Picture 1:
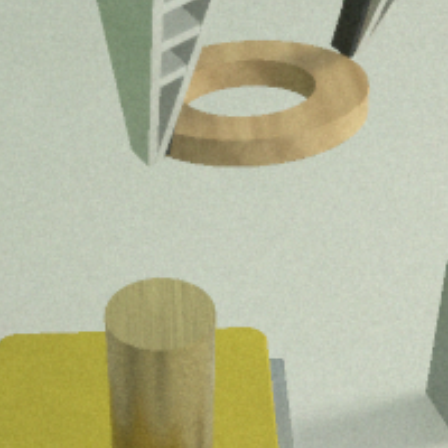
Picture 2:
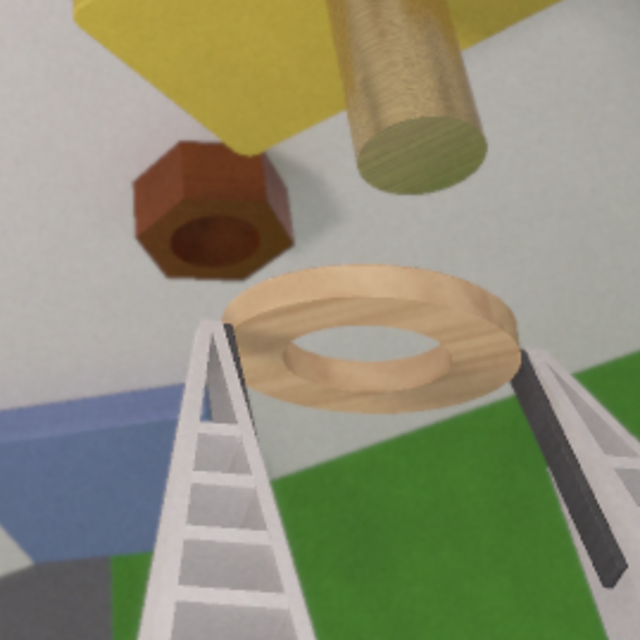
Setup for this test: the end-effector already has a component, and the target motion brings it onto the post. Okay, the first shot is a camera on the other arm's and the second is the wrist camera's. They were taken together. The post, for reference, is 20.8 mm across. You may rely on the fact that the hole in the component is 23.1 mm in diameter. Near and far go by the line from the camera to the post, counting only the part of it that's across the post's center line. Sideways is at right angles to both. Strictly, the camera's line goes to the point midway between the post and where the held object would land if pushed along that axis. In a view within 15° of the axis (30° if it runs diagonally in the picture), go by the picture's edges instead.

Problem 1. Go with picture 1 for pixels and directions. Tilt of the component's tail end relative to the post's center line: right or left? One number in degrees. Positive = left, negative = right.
2.4
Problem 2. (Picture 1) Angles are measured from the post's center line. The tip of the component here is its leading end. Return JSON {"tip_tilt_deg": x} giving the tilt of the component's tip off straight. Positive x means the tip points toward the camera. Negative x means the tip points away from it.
{"tip_tilt_deg": 8.5}
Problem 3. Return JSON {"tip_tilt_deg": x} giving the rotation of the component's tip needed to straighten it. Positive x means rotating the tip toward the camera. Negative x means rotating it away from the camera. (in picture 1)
{"tip_tilt_deg": -8.5}
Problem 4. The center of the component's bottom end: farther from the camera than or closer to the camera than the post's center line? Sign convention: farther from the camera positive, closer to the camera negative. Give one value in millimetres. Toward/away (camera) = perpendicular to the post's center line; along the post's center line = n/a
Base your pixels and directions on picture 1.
8.3
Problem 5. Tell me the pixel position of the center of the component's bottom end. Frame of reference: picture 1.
(247, 114)
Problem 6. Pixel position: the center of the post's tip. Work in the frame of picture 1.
(160, 313)
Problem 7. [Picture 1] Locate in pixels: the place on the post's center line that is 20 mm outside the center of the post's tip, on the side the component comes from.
(158, 226)
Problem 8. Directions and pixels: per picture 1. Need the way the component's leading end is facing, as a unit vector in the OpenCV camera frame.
[0.09, 0.78, 0.61]
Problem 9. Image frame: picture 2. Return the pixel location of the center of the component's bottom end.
(364, 328)
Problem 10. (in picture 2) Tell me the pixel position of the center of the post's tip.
(421, 157)
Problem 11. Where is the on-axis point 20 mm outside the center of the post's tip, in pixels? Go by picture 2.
(444, 256)
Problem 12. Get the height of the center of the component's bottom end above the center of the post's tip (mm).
37.4
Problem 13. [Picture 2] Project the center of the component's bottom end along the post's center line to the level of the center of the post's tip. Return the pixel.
(329, 131)
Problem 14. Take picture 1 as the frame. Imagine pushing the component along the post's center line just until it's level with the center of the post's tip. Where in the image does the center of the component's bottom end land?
(241, 284)
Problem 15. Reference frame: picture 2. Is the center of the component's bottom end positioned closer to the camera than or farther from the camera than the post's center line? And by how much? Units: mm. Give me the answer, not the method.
11.1 mm closer
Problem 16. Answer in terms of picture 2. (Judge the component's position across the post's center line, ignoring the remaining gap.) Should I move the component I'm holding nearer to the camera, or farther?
I should move it farther.
